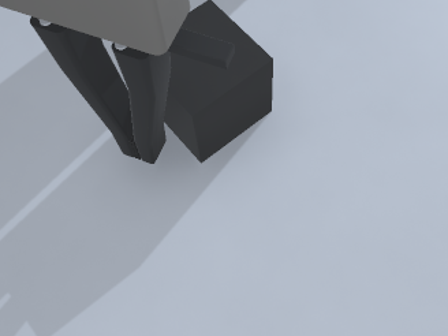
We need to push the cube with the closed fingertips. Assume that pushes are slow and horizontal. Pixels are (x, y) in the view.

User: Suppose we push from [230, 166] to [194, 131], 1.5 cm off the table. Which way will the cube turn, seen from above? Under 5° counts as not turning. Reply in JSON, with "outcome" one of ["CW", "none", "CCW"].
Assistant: {"outcome": "CW"}
